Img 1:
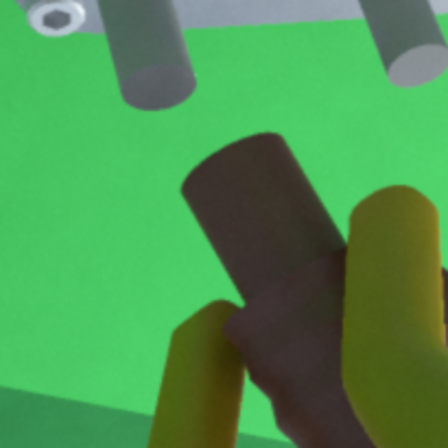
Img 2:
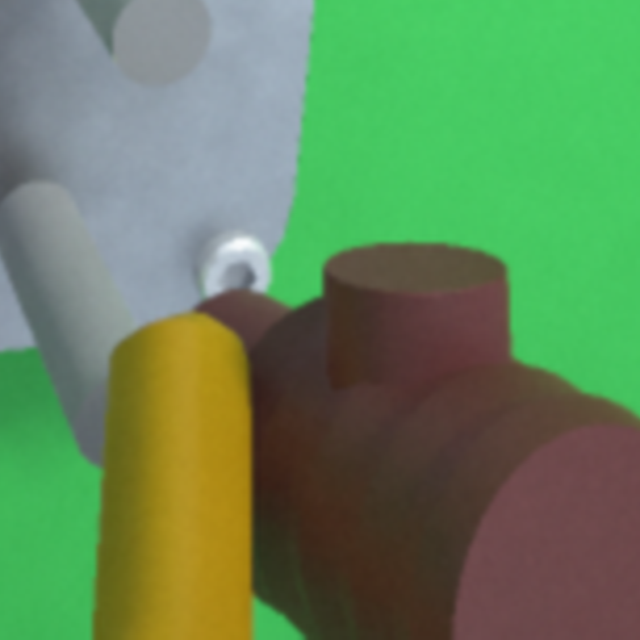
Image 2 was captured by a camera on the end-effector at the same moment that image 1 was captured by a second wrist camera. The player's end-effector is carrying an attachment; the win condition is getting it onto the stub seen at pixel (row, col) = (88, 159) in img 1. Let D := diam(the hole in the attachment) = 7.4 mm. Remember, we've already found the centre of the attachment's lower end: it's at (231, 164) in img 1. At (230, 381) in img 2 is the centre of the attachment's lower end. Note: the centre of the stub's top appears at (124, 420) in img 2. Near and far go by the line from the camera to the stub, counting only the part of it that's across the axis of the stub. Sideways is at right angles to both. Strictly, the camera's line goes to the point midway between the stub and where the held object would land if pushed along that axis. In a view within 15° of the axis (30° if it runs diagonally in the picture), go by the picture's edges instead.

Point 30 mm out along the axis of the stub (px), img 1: (238, 373)
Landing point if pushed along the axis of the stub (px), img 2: (200, 328)
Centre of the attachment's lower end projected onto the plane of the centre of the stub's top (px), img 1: (216, 113)
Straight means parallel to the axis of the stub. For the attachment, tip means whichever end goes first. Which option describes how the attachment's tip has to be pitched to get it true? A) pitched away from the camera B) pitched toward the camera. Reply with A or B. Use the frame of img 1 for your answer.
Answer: A
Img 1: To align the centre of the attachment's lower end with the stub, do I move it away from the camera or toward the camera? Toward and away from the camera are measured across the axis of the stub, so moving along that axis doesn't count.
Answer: Toward
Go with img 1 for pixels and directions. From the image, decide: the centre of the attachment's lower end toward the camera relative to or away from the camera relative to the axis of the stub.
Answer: Away
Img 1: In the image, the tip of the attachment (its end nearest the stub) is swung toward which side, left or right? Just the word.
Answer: left
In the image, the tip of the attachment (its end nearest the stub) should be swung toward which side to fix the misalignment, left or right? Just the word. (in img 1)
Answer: right
